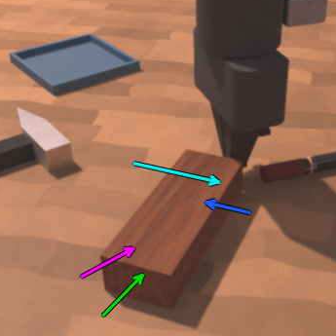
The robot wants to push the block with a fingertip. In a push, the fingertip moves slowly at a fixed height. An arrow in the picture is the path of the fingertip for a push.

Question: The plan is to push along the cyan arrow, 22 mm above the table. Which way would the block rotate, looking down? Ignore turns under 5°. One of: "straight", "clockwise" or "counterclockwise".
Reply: clockwise
